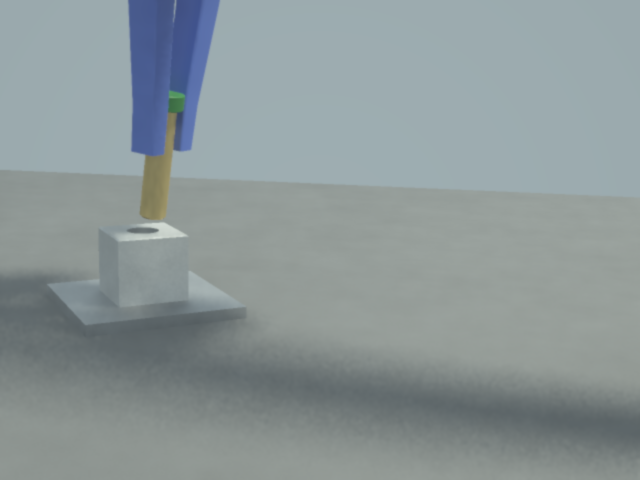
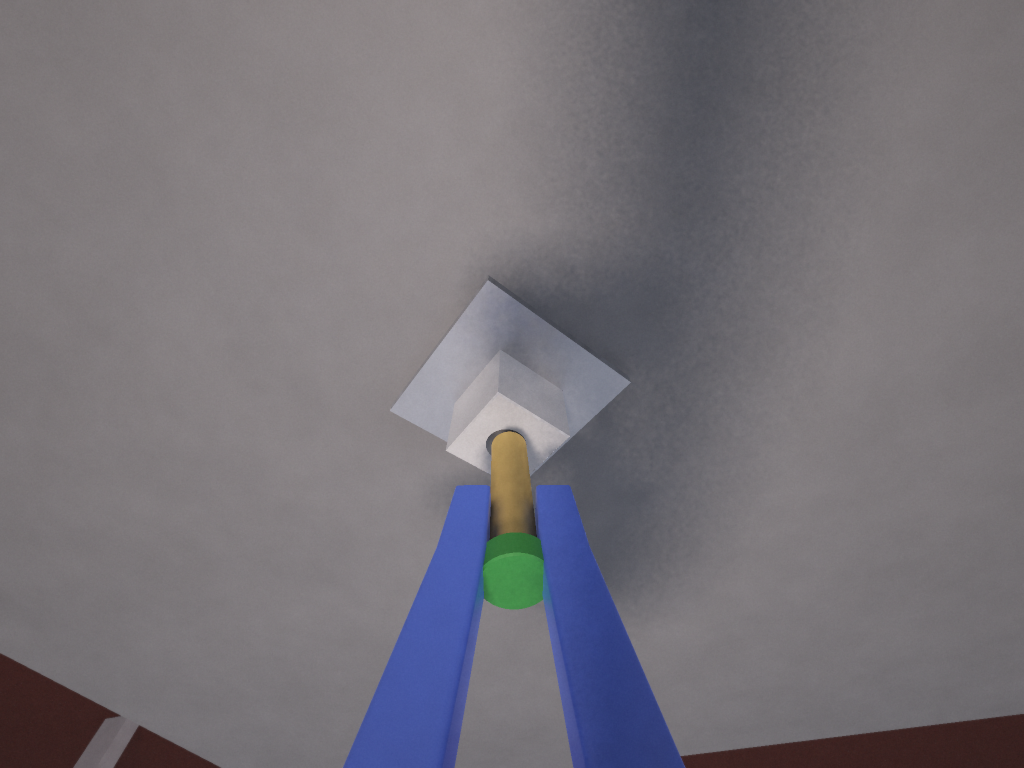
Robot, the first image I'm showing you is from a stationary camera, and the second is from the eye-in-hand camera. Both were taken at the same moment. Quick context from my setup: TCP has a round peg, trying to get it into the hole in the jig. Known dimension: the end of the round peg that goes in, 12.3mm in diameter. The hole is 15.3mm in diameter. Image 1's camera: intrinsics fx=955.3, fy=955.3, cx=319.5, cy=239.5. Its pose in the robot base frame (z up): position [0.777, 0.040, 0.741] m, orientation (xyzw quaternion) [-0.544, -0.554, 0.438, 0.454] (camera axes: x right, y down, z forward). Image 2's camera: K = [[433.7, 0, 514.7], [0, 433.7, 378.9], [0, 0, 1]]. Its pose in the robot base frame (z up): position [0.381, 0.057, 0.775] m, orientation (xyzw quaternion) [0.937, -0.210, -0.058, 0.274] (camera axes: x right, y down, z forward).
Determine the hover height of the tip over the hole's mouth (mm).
7

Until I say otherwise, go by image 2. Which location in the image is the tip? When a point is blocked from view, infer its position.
(508, 445)

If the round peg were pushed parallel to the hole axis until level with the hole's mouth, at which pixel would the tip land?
(509, 431)

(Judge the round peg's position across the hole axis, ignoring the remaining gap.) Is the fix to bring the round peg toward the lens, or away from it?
Away from the lens, 6 mm.

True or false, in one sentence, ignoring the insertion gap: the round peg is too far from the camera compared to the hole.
False, it is not too far from the camera.

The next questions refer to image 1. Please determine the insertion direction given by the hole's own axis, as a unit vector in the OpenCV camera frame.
[-0.03, 0.98, 0.20]

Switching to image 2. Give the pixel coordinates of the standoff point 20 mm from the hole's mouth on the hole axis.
(505, 484)

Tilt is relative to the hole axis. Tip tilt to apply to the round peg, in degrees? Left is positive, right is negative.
-2°

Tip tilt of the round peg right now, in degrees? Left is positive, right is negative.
+2°

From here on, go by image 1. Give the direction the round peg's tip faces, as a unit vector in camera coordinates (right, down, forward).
[-0.15, 0.94, 0.29]

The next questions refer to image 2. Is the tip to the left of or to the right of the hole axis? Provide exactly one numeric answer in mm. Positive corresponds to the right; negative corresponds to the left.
1

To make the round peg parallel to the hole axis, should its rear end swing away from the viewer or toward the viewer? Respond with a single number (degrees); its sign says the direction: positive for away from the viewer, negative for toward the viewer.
9

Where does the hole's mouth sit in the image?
(506, 445)

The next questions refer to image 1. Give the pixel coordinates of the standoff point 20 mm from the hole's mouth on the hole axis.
(142, 188)

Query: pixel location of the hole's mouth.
(142, 230)

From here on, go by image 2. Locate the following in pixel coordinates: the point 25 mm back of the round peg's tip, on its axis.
(511, 490)

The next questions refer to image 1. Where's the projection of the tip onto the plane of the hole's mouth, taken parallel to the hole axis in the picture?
(152, 232)

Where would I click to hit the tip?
(152, 216)

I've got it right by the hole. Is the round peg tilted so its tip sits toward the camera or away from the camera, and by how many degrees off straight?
Tip away from the camera, 7°

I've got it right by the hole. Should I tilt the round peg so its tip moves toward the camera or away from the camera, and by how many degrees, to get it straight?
Tip toward the camera, 7°
